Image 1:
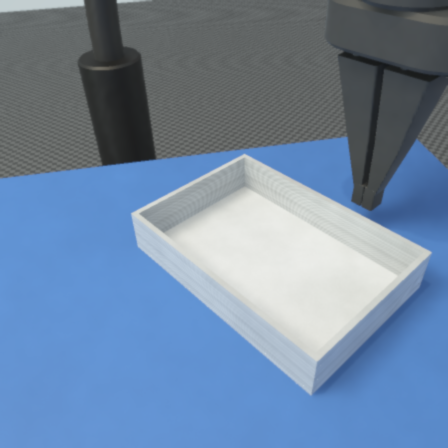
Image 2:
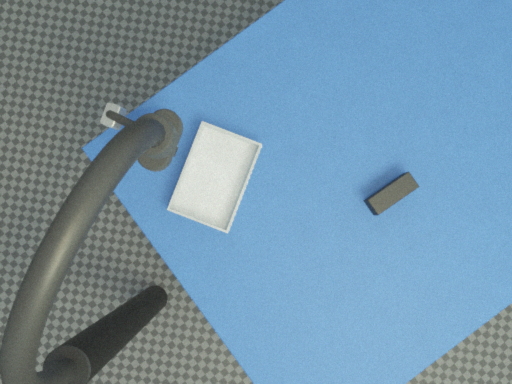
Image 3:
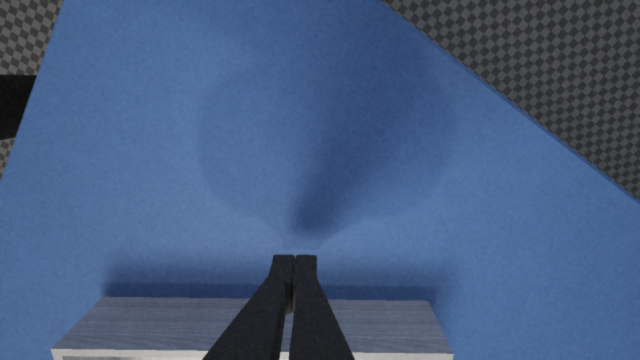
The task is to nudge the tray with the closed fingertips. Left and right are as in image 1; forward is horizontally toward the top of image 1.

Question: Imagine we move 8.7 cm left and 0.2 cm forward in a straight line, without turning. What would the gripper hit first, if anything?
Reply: The tray
